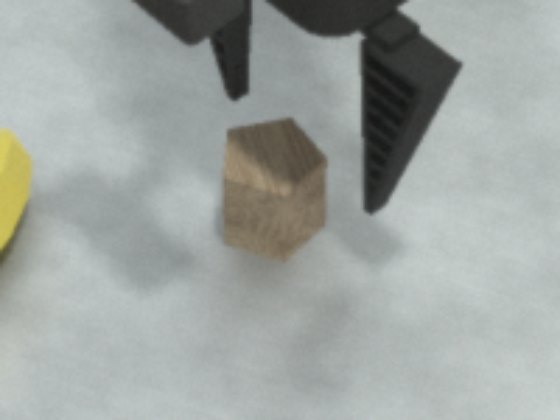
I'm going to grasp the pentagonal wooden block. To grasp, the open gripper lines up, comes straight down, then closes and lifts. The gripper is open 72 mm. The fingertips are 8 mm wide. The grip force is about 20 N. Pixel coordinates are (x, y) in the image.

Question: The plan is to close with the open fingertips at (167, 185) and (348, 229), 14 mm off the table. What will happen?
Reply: It's held firmly, and lifts cleanly.
